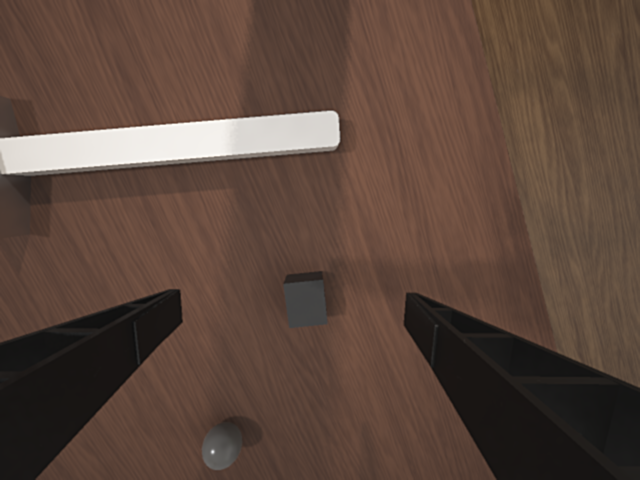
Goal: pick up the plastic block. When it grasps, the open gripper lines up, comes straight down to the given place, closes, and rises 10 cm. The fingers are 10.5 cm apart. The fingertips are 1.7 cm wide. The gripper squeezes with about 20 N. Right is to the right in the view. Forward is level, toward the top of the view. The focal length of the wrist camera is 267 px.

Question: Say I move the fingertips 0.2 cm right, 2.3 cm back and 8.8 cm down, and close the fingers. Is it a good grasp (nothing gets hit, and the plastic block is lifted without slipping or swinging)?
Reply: Yes.

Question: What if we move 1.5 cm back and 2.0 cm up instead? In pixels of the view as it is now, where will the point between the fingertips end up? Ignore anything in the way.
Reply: (290, 363)

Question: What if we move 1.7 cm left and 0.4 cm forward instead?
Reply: (257, 298)
